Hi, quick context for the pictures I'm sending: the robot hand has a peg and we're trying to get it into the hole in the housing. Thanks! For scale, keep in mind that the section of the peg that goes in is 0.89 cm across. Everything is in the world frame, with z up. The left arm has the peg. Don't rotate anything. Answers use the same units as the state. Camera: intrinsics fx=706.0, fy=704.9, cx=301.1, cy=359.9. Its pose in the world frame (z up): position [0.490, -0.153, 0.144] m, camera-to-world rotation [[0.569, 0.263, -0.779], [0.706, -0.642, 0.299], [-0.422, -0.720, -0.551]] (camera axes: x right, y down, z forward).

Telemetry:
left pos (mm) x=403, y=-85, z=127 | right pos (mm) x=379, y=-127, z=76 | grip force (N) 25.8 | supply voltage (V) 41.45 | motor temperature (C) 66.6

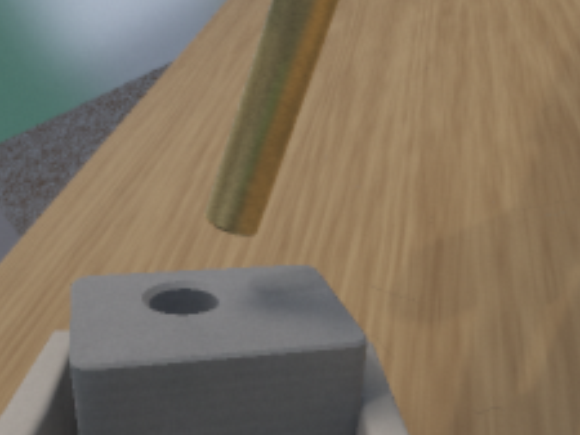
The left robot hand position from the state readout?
x=403, y=-85, z=127
